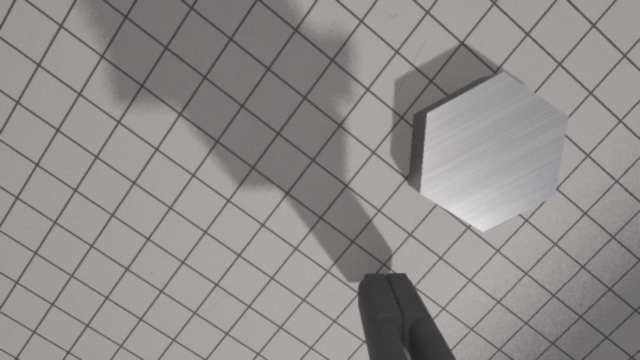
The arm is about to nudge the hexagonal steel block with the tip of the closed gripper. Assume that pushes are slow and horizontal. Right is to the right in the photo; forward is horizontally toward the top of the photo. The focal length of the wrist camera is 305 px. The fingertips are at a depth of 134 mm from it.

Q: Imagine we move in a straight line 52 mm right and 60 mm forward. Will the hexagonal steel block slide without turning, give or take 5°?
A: No.

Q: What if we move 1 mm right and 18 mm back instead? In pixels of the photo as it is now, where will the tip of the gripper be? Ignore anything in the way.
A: (384, 329)

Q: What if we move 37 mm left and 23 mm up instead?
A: (296, 329)

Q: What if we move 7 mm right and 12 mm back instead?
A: (398, 317)
